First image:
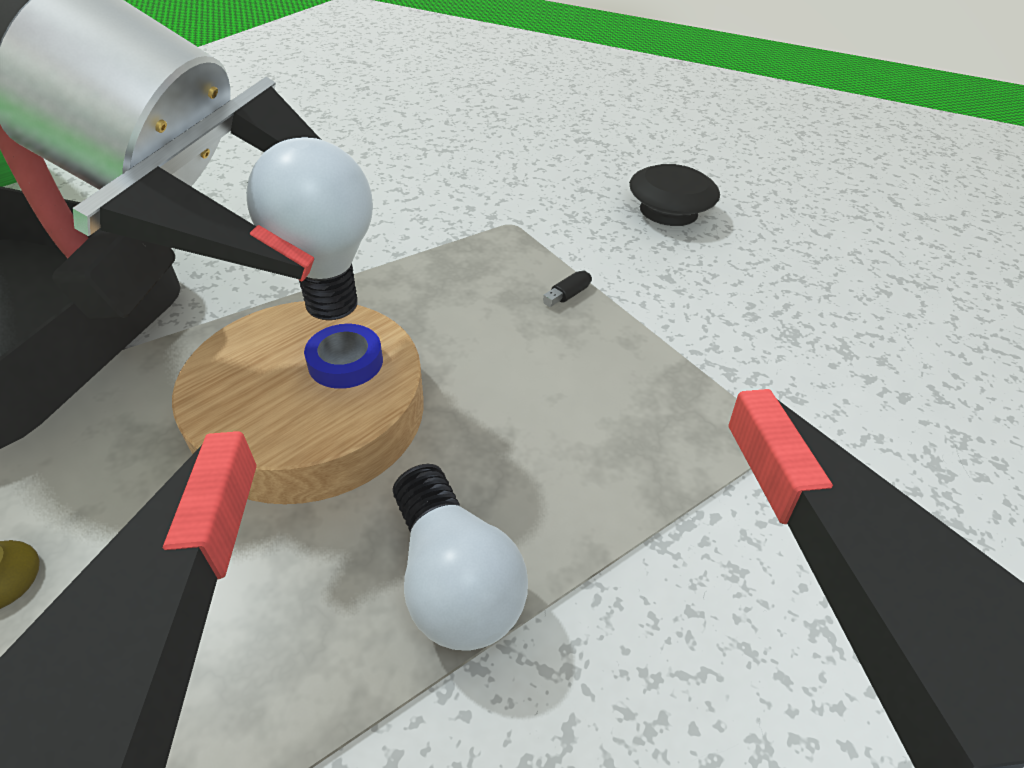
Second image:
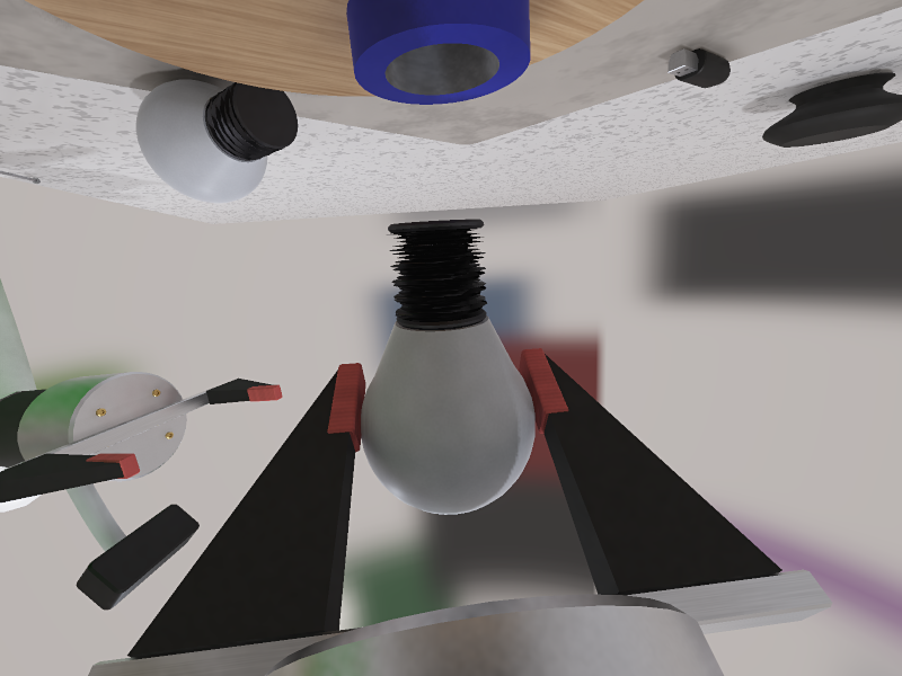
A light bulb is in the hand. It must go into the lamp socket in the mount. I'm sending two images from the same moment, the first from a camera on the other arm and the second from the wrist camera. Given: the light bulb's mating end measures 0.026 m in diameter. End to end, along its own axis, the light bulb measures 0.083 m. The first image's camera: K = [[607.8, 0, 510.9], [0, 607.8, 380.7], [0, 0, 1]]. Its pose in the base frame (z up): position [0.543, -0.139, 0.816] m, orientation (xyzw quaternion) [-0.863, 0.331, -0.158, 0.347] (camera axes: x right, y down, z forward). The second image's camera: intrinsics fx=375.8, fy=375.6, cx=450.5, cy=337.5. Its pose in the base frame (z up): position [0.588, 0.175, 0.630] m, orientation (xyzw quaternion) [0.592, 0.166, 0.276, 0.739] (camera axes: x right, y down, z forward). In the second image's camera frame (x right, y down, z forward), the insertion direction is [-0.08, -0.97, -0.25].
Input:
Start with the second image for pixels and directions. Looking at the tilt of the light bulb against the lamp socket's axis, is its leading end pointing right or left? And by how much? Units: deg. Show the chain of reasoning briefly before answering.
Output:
Leading end at [435, 222]
50 mm back along its center line: [446, 398]
If it were straight, that would be at [451, 399]
The difference has a component of 4.6 px left
At about 3.4 px/mm, that's 4.6 / 3.4 = 1.4 mm
Its back end leans asin(1.4 / 50) = 2° that way, so its leading end points right
Answer: Right, 2°
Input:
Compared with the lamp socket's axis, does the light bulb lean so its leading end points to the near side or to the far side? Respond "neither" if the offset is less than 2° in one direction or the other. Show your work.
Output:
If it were straight, the light bulb would be seen about 87° from end-on
It's seen about 88° from end-on
Its back end leans 88 - 87 = 1° to the far side, so its leading end points to the near side
Answer: neither
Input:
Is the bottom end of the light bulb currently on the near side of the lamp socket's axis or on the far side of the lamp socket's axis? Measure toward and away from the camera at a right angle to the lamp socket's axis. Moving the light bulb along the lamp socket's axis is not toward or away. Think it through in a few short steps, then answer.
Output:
The second image: leading end at [435, 222], lamp socket at [442, 72]
The first image: leading end at [332, 304], lamp socket at [342, 347]
Let g be the gap along the axis, d the offset away from the second image's camera, and s the offset to the right in the second image
s ≈ -4.7 mm
In the second image it looks 31.5 mm out along the axis: 0.93 g + 0.36 d + 0.01 s = 31.5
In the first image it looks -0.8 mm across the axis (right is positive): 0.88 d + 0.48 s = -0.8
Solving: g = 33.3 mm, d = 1.7 mm
Answer: Far side
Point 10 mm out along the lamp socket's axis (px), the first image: [339, 333]
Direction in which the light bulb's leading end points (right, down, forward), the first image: [-0.06, 0.68, 0.73]
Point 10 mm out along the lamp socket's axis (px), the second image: [446, 120]
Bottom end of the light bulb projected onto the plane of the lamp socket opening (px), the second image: [423, 77]
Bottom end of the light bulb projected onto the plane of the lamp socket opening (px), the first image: [342, 353]
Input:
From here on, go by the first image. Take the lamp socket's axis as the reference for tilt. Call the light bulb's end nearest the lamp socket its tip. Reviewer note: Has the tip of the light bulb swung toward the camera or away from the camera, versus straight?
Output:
The tip has swung 2° away from the camera.
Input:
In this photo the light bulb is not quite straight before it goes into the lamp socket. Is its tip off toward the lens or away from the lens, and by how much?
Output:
Away from the lens, 2°
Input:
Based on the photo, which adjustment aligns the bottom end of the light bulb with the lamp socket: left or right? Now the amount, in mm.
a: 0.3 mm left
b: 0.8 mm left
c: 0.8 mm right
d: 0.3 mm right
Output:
c
